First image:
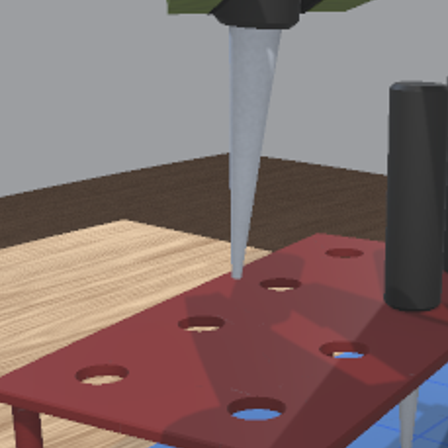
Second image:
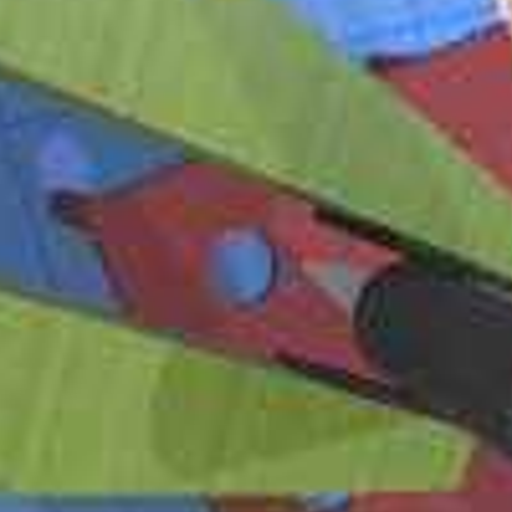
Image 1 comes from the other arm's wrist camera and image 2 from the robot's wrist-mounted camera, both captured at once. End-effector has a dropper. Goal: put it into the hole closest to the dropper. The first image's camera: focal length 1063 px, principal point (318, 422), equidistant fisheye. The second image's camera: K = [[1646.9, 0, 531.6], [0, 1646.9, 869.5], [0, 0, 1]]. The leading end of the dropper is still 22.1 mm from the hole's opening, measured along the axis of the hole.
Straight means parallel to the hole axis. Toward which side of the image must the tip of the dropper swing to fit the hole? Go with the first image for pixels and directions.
Right

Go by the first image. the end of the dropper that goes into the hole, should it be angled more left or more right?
right

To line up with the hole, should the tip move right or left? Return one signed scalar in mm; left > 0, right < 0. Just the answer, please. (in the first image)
-2.9

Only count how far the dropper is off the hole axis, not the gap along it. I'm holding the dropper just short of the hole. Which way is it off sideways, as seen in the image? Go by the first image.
Left.

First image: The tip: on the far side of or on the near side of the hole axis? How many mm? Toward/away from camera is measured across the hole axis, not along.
Near side, 0.9 mm

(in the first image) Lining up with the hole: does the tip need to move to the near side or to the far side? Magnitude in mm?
Far side, 0.9 mm

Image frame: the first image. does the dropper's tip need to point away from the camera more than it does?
no

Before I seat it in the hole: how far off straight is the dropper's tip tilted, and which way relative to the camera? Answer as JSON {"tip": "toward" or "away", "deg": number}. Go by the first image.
{"tip": "away", "deg": 4}
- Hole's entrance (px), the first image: (256, 408)
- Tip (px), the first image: (236, 277)
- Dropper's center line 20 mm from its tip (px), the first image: (245, 149)
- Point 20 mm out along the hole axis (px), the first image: (255, 288)
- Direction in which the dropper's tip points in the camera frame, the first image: [-0.09, 0.89, 0.45]
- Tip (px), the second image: (308, 264)
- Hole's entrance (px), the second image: (243, 267)
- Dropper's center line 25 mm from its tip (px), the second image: (367, 297)
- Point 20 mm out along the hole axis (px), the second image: (295, 286)
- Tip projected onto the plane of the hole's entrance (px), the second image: (249, 245)
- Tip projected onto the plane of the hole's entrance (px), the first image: (238, 410)
